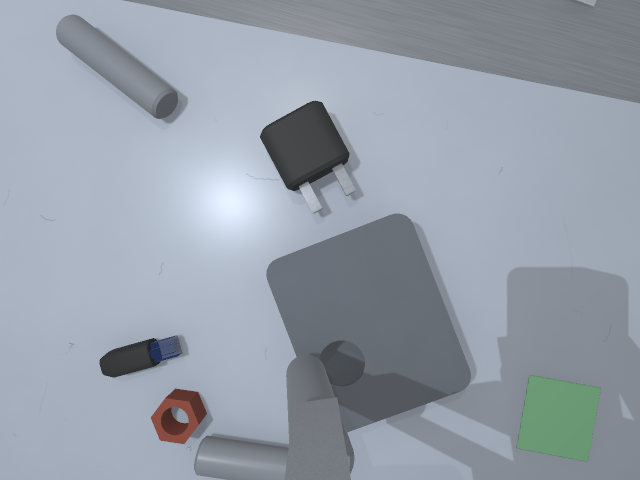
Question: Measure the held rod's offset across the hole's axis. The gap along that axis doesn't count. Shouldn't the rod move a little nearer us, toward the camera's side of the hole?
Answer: Yes

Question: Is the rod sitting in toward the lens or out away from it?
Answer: out

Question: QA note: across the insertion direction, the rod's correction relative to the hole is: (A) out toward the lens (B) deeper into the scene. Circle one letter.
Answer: A

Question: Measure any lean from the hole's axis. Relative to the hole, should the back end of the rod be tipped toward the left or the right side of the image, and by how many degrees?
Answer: Toward the left side, 9 degrees

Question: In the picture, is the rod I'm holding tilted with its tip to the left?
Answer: Yes

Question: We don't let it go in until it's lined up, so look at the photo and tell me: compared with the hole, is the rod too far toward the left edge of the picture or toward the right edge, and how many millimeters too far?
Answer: Toward the left edge, 19 mm
